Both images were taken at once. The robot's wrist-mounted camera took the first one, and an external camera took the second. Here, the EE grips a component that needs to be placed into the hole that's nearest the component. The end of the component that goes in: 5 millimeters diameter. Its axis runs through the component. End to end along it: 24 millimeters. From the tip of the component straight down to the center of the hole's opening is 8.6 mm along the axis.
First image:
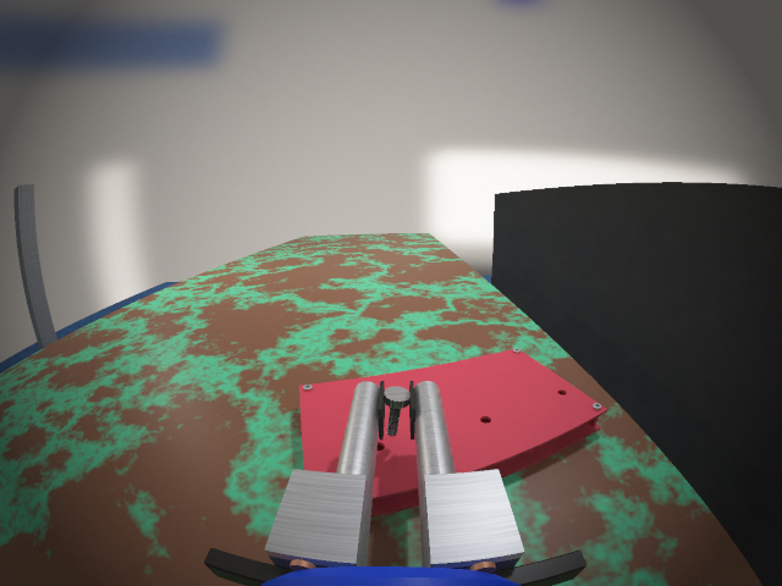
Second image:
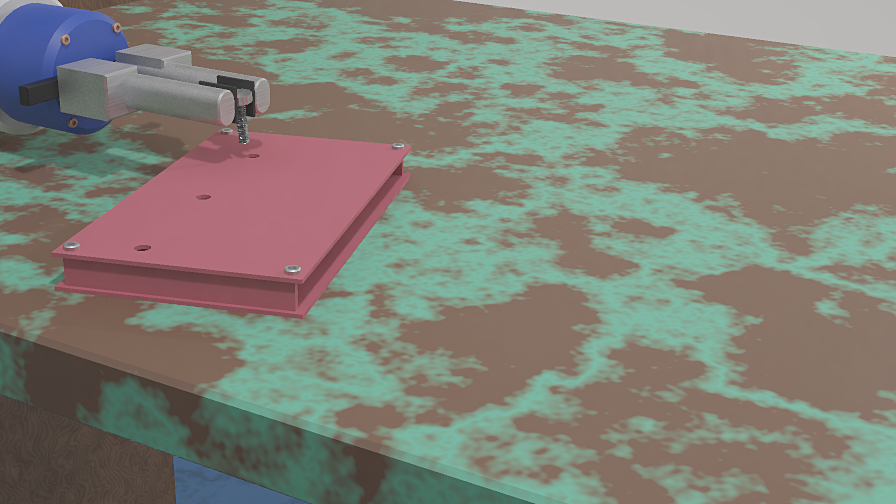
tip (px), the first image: (391, 433)
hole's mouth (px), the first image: (378, 446)
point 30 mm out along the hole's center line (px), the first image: (375, 398)
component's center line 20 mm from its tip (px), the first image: (396, 400)
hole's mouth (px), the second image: (252, 155)
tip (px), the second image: (244, 141)
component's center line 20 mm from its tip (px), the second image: (239, 101)
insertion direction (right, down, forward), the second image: [-0.03, 0.93, 0.37]
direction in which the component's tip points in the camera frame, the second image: [0.03, 0.89, 0.46]
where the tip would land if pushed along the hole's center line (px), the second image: (244, 159)
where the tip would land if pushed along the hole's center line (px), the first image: (392, 445)
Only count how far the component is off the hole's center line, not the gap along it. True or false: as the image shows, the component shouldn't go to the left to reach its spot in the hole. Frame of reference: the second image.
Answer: True
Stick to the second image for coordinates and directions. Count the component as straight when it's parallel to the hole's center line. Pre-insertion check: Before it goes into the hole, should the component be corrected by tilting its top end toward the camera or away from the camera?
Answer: Its top end should be tilted 5° away from the camera.
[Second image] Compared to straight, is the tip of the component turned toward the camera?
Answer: No
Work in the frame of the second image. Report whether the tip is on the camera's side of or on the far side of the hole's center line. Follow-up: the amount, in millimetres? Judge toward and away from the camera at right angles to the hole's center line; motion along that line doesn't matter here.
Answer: camera's side, 5.7 mm
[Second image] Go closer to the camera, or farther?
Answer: Farther.
